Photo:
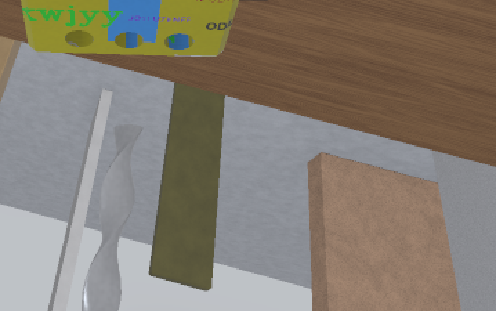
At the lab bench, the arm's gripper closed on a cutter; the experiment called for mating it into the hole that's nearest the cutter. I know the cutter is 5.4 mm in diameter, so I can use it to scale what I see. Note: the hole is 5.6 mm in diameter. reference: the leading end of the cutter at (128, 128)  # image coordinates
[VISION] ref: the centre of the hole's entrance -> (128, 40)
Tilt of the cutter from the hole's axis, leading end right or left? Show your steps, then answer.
Leading end at (128, 128)
20 mm back along its center line: (107, 256)
If it were straight, that would be at (128, 258)
The difference has a component of 20.8 px left
At about 6.97 px/mm, that's 20.8 / 6.97 = 3.0 mm
Its rear end leans asin(3.0 / 20) = 9° that way, so its leading end points right
Final answer: Right

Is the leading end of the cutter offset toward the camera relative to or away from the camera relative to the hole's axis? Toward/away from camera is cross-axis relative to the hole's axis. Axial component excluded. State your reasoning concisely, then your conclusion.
Leading end at (128, 128), hole at (128, 40)
Gap along the axis ≈ 18.8 mm
Pushed straight in, it lands at (127, 35)
Its miss has a component of 5.2 px toward the camera
Scale that way ≈ 2.98 px/mm
Offset = 5.2 / 2.98 = 1.7 mm
Final answer: Toward
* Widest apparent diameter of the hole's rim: 29 px
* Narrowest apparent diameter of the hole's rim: 16 px
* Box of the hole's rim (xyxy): [114, 32, 143, 48]
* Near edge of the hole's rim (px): (128, 31)
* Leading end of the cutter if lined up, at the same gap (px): (129, 132)
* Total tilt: 9°
